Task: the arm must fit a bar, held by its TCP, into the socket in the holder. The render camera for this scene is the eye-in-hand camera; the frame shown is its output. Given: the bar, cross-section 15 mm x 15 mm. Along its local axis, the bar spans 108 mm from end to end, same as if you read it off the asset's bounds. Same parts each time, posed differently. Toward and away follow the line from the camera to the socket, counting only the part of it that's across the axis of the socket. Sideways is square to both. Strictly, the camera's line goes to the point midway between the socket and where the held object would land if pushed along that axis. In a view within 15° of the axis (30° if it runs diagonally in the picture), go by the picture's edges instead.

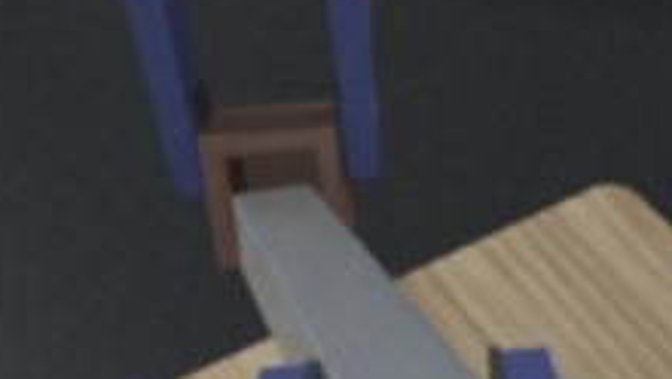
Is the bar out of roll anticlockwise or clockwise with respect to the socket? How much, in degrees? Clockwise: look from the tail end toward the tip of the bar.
Clockwise, 0.9 degrees
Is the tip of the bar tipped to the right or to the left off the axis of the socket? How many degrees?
Left, 12.0 degrees
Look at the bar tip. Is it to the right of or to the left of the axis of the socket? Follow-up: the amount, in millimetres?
Right, 2.1 mm
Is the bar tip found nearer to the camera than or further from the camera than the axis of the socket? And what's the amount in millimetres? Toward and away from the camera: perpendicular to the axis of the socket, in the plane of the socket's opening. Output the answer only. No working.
Further, 4.6 mm
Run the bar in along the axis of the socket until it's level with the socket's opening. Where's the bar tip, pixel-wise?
(279,226)

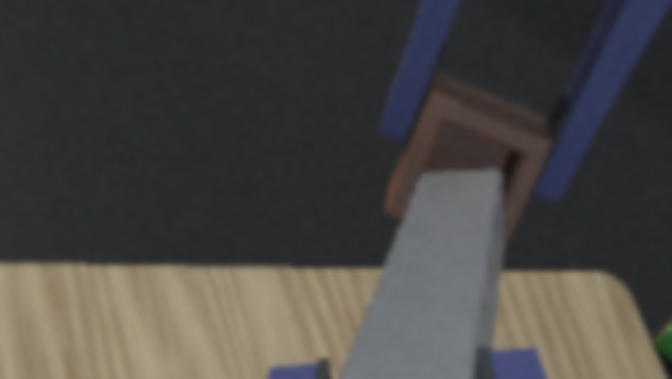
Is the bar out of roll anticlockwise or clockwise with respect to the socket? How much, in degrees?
Anticlockwise, 25.3 degrees
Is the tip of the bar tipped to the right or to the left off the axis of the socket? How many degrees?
Right, 4.0 degrees
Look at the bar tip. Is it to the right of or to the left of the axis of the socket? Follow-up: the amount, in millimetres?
Left, 0.9 mm
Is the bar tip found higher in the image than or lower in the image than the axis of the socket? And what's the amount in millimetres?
Lower, 3.0 mm
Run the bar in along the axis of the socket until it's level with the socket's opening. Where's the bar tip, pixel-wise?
(462,193)

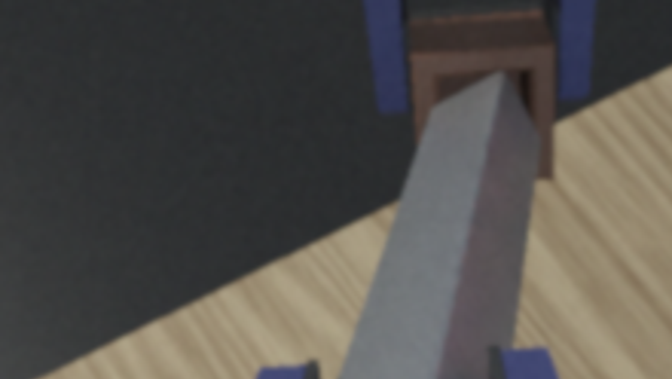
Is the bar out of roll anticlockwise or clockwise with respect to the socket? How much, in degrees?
Anticlockwise, 26.8 degrees
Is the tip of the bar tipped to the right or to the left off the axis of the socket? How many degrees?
Right, 9.0 degrees
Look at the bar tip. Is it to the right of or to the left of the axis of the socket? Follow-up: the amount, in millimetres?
0.0 mm
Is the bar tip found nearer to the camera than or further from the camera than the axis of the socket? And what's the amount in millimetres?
Further, 0.1 mm
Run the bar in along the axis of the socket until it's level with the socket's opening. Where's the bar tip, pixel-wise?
(485,121)

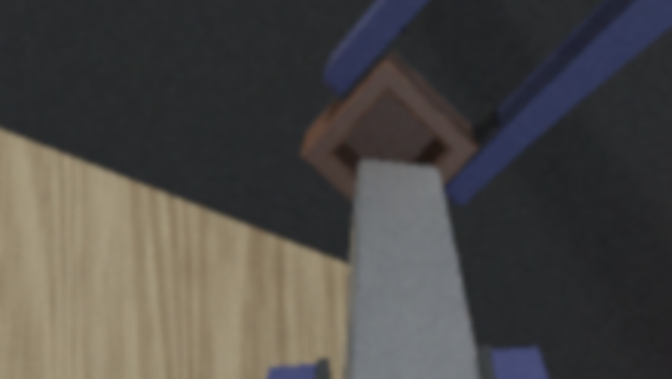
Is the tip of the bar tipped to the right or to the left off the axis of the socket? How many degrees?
Right, 0.1 degrees
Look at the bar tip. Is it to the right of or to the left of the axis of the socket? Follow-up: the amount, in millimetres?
Right, 0.7 mm
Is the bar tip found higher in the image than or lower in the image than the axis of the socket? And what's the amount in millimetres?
Lower, 5.1 mm
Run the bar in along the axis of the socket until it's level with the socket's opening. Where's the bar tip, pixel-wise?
(393,178)

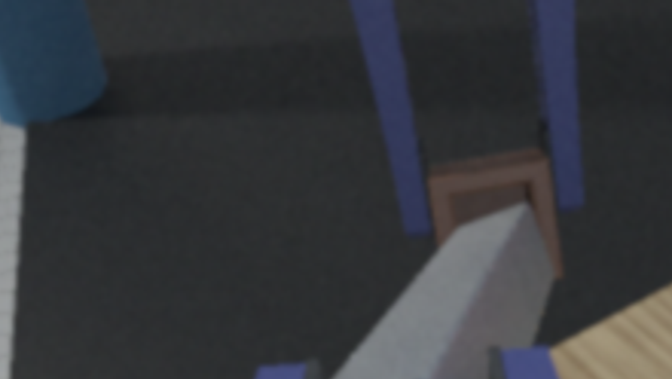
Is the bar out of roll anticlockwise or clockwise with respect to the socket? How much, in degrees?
Anticlockwise, 12.4 degrees
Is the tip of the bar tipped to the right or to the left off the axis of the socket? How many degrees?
Right, 10.0 degrees
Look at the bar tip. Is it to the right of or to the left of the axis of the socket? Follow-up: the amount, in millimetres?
0.0 mm
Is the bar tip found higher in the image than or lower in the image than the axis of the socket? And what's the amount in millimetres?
0.0 mm
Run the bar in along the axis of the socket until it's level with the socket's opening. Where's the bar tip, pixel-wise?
(496,229)
